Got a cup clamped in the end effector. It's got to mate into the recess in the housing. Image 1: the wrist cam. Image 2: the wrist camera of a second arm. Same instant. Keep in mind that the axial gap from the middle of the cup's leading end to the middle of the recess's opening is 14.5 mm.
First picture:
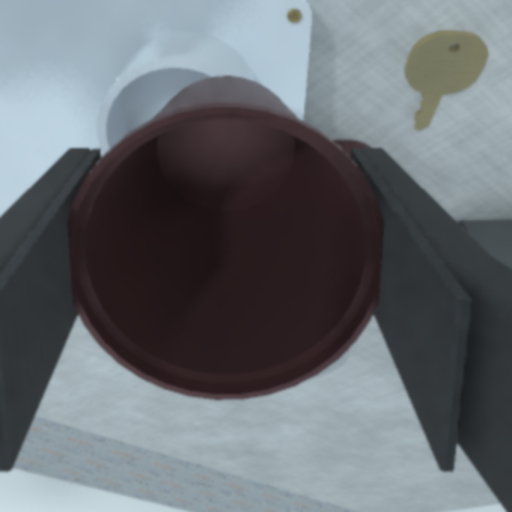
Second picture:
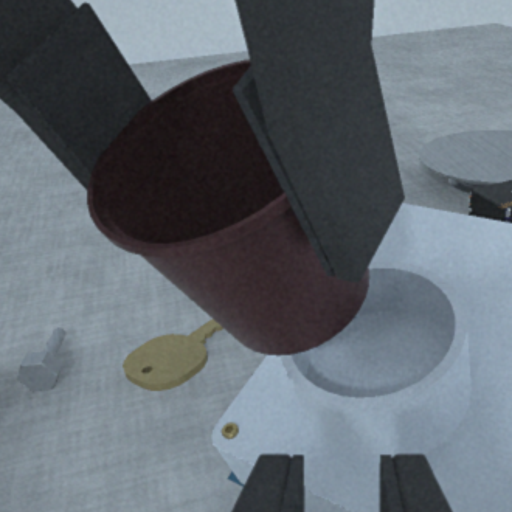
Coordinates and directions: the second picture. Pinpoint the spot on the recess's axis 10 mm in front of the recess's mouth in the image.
(363, 298)

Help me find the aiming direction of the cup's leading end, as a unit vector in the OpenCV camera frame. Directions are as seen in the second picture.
[0.29, 0.56, 0.78]

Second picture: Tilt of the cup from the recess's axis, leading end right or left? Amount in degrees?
right, 7°

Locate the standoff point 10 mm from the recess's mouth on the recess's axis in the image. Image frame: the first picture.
(172, 155)

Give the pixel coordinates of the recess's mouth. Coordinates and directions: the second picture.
(370, 327)

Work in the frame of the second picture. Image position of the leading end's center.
(295, 289)

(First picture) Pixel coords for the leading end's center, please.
(225, 146)

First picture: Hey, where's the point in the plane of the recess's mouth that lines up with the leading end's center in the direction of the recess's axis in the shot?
(227, 117)

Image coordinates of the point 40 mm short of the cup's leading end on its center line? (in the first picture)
(225, 253)

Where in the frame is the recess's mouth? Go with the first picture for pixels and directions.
(178, 135)

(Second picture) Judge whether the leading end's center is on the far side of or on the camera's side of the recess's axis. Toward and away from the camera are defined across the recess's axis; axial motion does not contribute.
far side

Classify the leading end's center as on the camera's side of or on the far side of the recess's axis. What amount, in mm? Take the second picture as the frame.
far side, 4.7 mm

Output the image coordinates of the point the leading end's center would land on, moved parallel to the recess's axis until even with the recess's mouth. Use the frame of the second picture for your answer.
(310, 330)

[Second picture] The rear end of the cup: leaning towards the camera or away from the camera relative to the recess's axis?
towards
